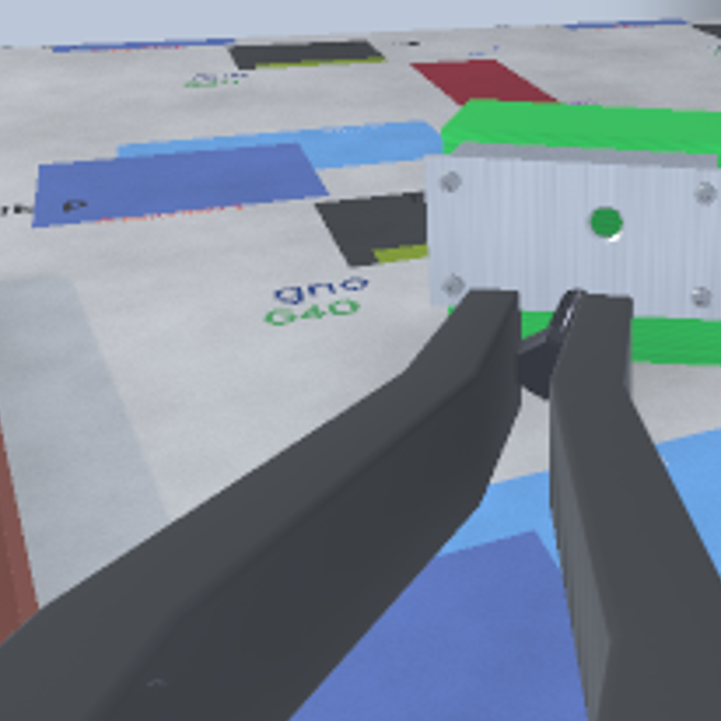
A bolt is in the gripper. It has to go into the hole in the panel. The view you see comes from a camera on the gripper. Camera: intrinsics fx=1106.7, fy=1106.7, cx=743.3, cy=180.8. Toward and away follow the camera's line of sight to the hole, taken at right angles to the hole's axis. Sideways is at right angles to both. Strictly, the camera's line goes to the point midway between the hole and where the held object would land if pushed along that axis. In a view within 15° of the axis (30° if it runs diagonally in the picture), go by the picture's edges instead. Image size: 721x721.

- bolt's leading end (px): (577, 302)
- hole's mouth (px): (605, 224)
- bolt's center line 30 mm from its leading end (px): (548, 364)
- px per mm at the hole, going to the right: 4.5
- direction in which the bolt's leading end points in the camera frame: [0.01, -0.22, 0.98]
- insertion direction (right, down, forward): [0.01, -0.30, 0.95]
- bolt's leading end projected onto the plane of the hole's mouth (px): (608, 220)
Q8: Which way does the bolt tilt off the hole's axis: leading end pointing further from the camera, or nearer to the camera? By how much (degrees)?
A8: further, 5 degrees
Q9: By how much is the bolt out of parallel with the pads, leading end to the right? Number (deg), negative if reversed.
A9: 0
